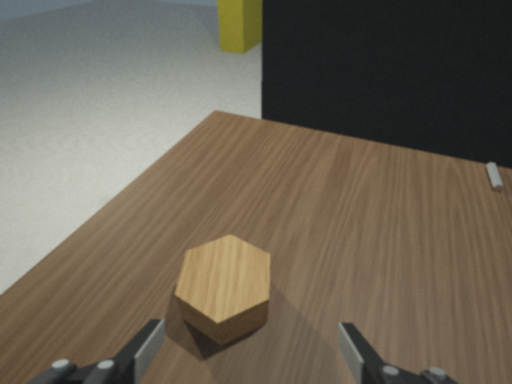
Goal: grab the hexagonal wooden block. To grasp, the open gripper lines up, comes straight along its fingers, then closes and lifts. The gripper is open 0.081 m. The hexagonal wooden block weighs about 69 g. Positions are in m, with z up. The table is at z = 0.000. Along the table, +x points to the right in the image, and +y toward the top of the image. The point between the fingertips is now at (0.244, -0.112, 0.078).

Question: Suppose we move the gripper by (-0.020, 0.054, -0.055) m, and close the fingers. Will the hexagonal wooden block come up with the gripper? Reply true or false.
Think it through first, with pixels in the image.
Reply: Open fingertips: (167, 292) and (280, 294)
Their height above the table: 0.022 m
Way in: clear.
The fingers overlap it by 0.022 m from their tips.
Width at the pads: 0.063 m
Once gripped, the pads press on it head-on.
Weight: about 69 g
Center of mass: (226, 285)
The pads can hold that.
Answer: true
